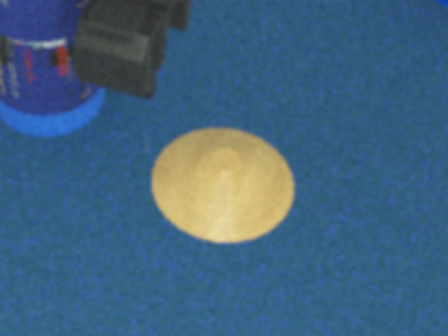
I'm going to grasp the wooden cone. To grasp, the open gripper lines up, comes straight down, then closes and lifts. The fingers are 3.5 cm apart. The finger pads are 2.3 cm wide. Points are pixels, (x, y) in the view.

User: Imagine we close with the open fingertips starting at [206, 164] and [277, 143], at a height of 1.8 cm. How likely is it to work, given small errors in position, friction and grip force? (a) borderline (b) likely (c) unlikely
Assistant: c
